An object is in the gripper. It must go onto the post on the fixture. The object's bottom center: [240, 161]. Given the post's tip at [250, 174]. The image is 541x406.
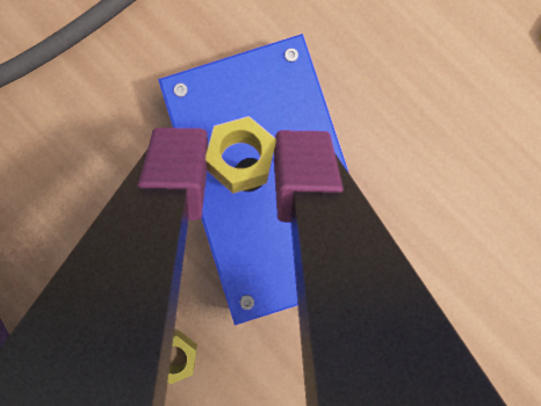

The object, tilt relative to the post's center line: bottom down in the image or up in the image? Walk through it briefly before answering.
Bottom at [240, 161]
10 mm back along its center line: [241, 142]
If it were straight, that would be at [240, 157]
The difference has a component of 15.4 px up in the image
At about 5.2 px/mm, that's 15.4 / 5.2 = 3.0 mm
Its tail end leans asin(3.0 / 10) = 17° that way, so its bottom points down in the image
Answer: Down
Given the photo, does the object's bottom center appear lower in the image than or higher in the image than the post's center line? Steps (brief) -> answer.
Bottom at [240, 161], post at [250, 174]
Gap along the axis ≈ 10.9 mm
Pushed straight on, it lands at [240, 164]
Its miss has a component of 9.6 px up in the image
Scale that way ≈ 4.3 px/mm
Offset = 9.6 / 4.3 = 2.2 mm
Answer: Higher
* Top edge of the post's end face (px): [250, 157]
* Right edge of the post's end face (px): [266, 174]
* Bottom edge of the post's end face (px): [250, 190]
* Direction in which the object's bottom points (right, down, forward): [0.01, 0.35, 0.94]
